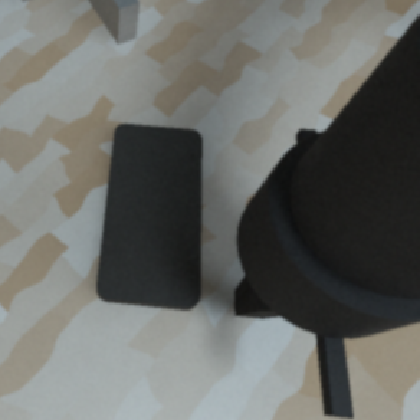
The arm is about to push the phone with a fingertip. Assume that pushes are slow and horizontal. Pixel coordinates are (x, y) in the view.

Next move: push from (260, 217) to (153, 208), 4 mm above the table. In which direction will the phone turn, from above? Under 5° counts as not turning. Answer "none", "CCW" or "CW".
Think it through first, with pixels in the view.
In the view, it goes mostly left.
The center of mass is at (152, 209).
The push's line passes through the center of mass.
Pushing left, through the center of mass, slides it with almost no turn.
Answer: none
